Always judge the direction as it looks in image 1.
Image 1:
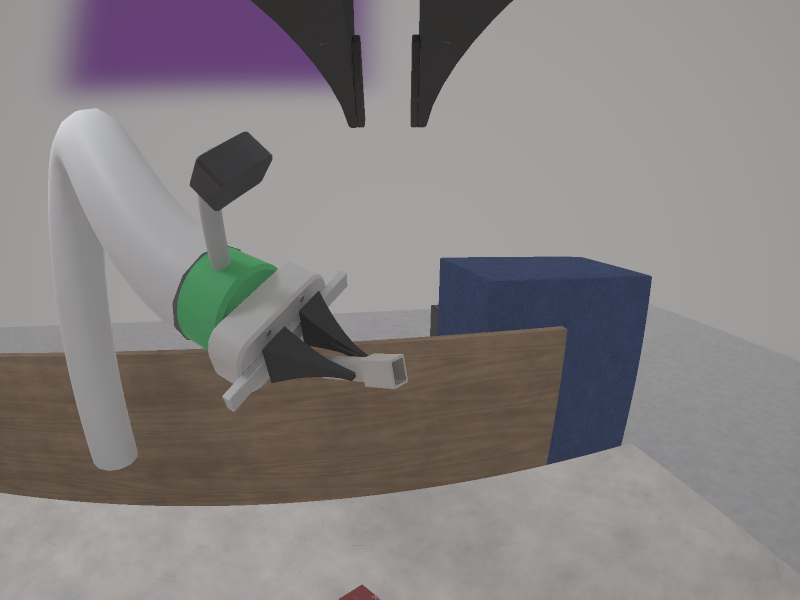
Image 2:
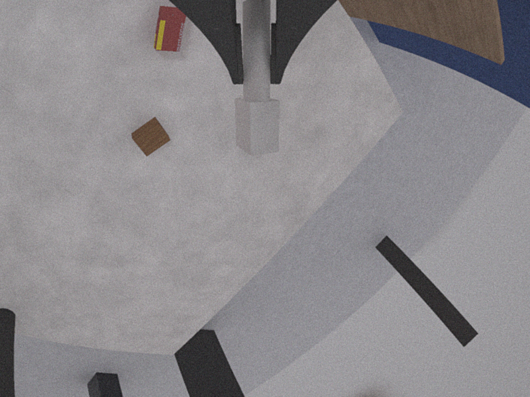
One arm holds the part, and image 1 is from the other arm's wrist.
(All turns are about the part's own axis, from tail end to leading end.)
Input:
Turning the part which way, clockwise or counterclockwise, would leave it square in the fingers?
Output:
Counterclockwise
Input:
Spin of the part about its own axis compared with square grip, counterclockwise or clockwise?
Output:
Clockwise
